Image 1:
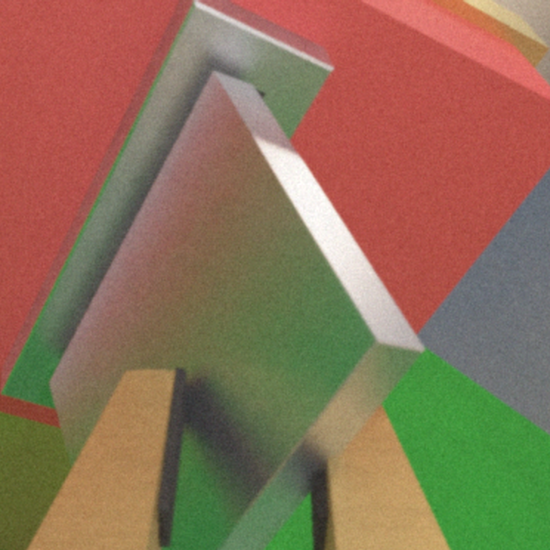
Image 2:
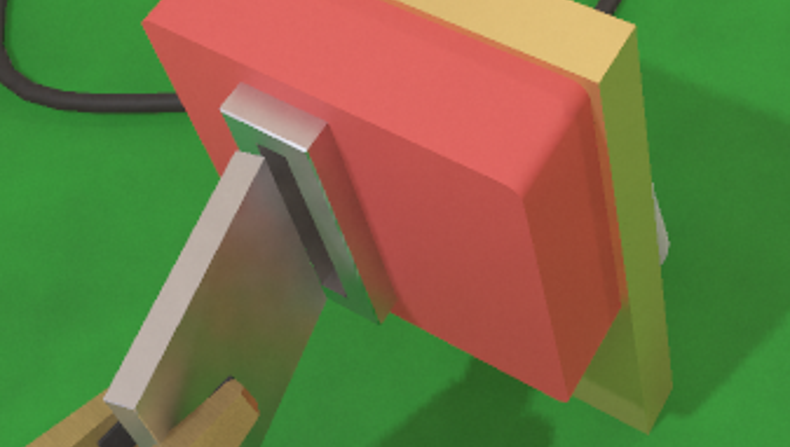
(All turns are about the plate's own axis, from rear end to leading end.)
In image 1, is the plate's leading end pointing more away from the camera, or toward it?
away
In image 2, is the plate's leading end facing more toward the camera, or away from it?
away
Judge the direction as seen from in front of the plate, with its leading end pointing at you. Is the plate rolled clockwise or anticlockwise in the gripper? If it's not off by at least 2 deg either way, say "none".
anticlockwise
